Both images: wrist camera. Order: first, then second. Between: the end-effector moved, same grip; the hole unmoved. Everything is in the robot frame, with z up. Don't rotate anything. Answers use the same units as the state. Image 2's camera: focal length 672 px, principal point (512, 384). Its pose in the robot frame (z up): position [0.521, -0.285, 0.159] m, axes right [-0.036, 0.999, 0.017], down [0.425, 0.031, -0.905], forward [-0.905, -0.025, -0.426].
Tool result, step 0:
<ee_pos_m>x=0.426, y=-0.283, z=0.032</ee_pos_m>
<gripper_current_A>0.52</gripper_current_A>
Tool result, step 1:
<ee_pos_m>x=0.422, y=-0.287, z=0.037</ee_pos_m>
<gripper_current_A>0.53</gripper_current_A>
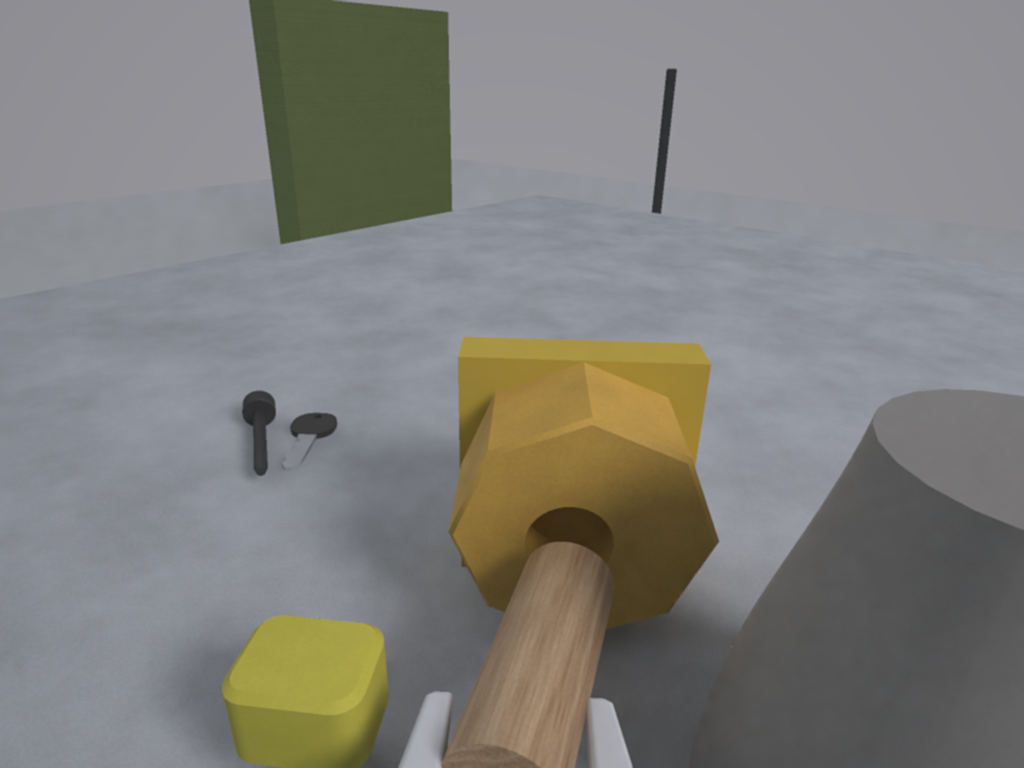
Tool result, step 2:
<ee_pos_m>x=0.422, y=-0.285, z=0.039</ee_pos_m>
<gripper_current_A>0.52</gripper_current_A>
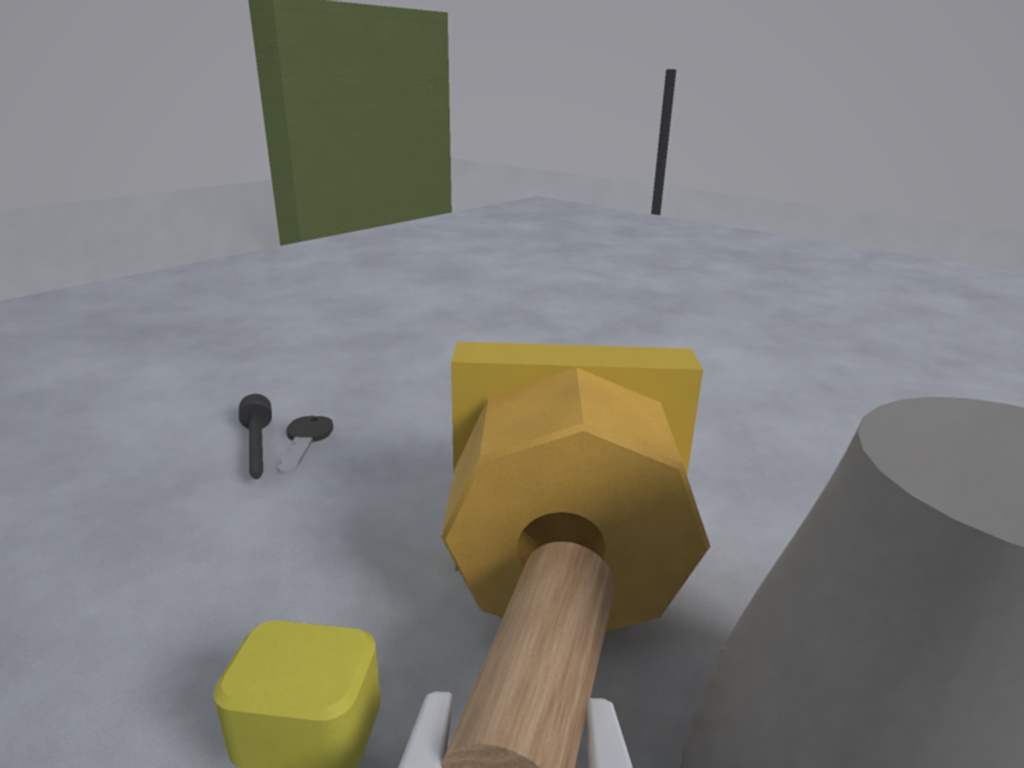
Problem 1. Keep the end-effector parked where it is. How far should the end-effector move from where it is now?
x=0.000, y=0.000, z=0.000
